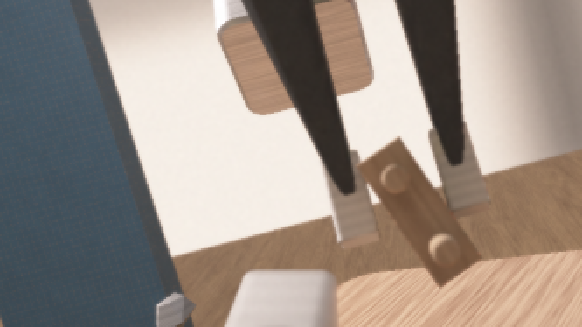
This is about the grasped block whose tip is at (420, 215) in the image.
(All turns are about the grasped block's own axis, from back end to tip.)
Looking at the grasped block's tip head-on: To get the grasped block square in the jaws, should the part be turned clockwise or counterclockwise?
clockwise
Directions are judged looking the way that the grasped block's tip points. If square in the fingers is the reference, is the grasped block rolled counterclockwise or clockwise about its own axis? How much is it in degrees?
clockwise, 19.3 deg
